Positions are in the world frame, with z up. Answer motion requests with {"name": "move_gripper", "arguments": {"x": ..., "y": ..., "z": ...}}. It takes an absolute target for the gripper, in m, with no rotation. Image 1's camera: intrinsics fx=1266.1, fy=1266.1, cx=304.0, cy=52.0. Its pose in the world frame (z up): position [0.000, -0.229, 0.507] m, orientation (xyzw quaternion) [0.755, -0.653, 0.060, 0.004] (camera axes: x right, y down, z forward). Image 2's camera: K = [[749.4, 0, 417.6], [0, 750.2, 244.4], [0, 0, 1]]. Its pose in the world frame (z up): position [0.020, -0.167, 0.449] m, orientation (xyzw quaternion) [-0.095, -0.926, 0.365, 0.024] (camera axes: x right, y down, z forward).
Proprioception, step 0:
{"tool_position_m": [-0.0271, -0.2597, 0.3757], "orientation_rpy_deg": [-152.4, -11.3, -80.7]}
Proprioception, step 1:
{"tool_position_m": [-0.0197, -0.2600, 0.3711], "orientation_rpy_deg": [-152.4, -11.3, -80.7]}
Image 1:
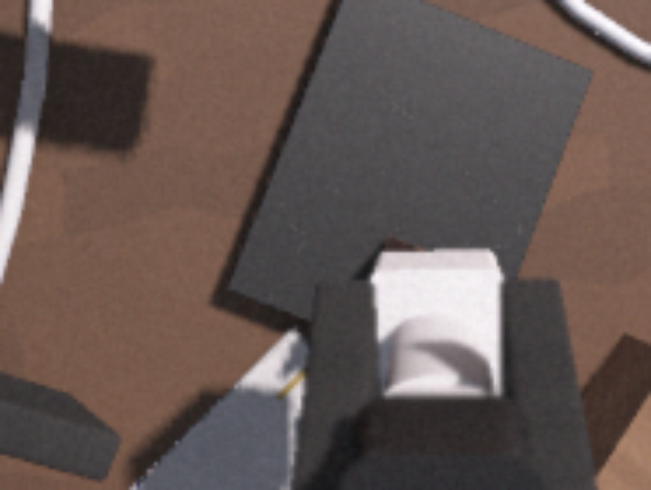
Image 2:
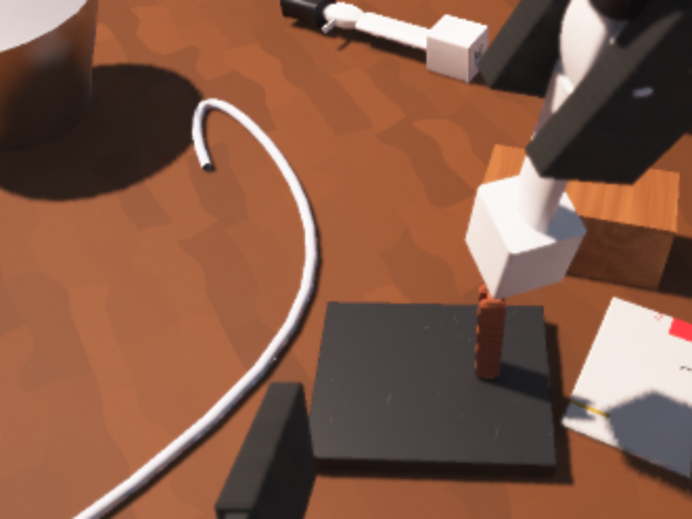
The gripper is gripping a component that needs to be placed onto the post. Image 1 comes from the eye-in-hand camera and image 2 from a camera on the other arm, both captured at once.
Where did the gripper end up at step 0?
[-0.0271, -0.2597, 0.3757]
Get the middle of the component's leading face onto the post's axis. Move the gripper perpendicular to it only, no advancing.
{"name": "move_gripper", "arguments": {"x": -0.0161, "y": -0.2611, "z": 0.3711}}
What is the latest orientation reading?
[-152.4, -11.3, -80.7]
